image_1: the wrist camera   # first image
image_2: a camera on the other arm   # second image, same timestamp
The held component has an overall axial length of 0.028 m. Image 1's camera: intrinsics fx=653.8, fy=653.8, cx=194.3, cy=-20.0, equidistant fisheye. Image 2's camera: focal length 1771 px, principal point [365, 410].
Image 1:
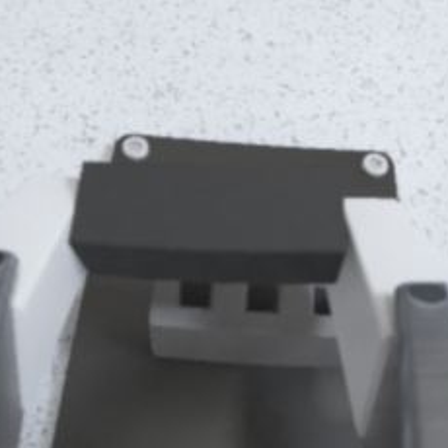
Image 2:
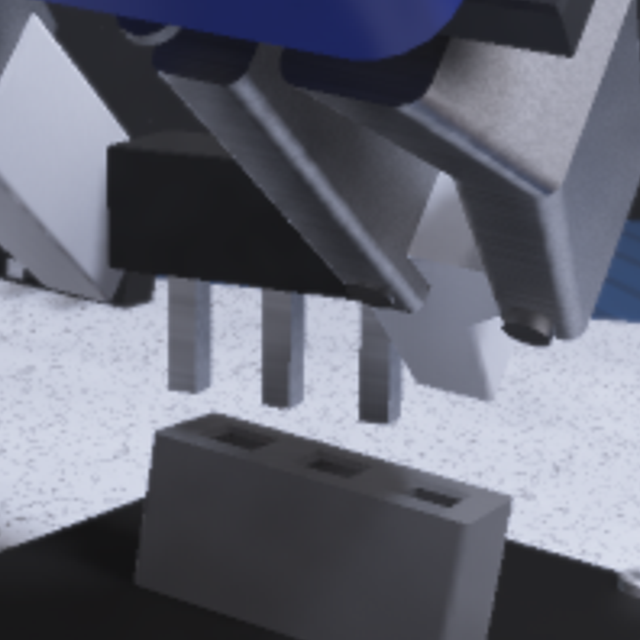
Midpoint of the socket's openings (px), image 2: [333, 464]

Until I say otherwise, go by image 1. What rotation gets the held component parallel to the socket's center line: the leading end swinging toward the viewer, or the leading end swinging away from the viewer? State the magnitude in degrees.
Toward, 7°
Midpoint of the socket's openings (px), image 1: [263, 296]
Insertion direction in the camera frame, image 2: [-0.16, 0.96, 0.24]
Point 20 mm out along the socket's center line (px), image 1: [276, 245]
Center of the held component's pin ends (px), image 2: [282, 403]
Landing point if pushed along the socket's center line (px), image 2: [276, 443]
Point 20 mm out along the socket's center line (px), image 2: [362, 288]
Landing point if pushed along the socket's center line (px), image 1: [218, 285]
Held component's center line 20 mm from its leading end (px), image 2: [284, 228]
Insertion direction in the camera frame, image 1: [-0.02, 0.78, 0.63]
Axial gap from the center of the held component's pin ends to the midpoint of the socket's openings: 5 mm

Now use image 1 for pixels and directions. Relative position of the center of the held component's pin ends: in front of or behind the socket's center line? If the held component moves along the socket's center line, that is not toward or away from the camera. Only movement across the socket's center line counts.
Behind

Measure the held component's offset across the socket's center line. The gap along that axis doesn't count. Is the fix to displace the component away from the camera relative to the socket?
No
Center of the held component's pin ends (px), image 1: [219, 274]

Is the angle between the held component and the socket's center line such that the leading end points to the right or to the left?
Right

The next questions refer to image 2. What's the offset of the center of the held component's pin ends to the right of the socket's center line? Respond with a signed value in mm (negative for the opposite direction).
-7
